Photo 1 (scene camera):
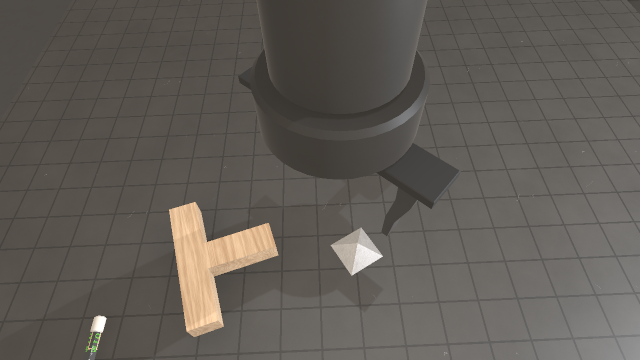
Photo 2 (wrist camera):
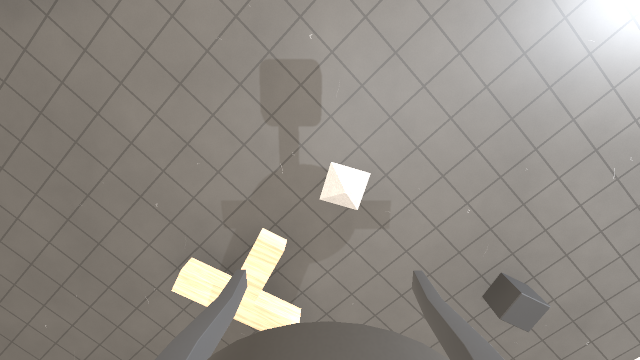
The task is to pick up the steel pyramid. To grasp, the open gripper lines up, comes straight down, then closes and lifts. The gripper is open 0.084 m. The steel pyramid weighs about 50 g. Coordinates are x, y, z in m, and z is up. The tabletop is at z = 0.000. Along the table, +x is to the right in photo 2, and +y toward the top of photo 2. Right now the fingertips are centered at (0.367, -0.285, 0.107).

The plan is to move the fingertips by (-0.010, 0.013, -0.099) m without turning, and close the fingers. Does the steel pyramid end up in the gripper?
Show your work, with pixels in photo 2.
Open fingertips: (266, 192) and (368, 192)
Their height above the table: 0.008 m
Way in: clear.
The fingers overlap it by 0.007 m from their tips.
They meet a corner or a slope.
That's too steep for friction to hold.
Answer: No
